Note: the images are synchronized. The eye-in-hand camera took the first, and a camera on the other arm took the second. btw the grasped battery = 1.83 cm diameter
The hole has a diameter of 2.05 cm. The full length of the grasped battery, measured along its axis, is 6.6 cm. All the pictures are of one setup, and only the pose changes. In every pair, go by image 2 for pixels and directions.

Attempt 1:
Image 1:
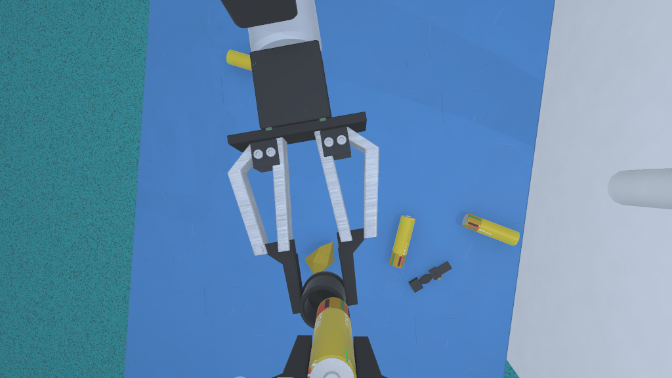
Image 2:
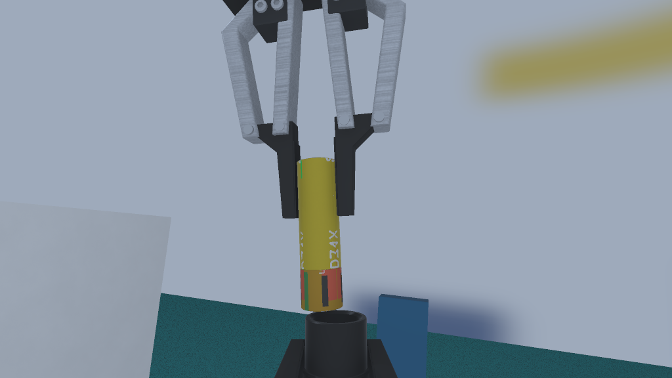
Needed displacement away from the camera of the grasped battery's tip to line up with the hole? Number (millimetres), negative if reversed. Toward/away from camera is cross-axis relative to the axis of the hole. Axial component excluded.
-2.6
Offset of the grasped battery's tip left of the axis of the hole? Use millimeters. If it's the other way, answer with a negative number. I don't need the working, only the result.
+6.0
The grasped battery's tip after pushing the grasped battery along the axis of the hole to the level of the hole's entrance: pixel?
[322, 315]
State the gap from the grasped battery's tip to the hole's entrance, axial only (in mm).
3.3

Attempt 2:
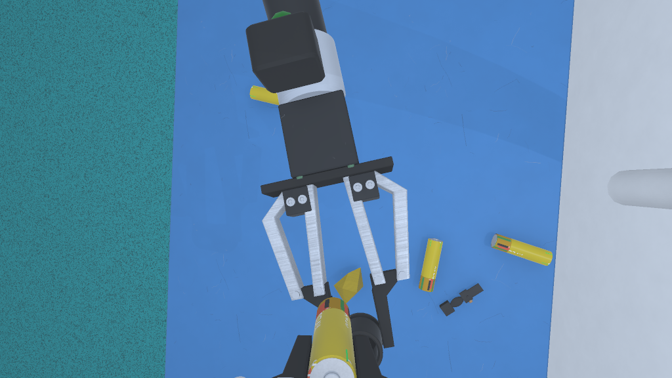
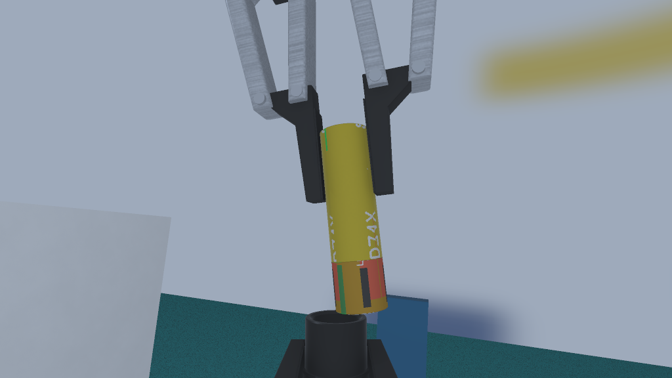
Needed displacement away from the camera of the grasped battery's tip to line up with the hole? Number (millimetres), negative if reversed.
+28.2
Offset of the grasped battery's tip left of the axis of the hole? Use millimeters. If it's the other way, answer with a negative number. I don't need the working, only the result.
-10.0
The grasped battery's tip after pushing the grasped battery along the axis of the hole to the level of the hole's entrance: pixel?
[362, 335]
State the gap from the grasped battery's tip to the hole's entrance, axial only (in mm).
8.9
